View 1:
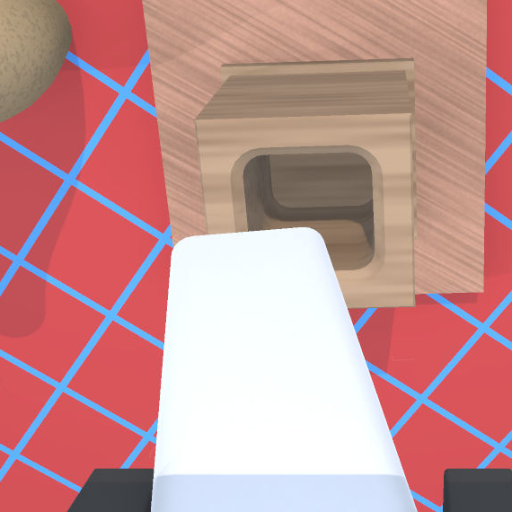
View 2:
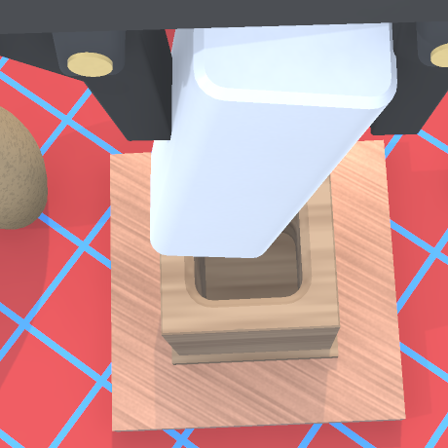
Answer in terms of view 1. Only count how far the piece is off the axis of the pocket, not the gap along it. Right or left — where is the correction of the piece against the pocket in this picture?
Right
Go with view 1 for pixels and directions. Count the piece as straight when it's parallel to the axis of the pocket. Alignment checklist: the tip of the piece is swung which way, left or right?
left
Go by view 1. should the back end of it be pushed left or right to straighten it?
left
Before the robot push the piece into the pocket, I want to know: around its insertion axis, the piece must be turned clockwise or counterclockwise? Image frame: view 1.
Counterclockwise
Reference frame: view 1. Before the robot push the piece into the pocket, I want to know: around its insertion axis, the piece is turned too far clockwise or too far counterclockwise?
Too far clockwise
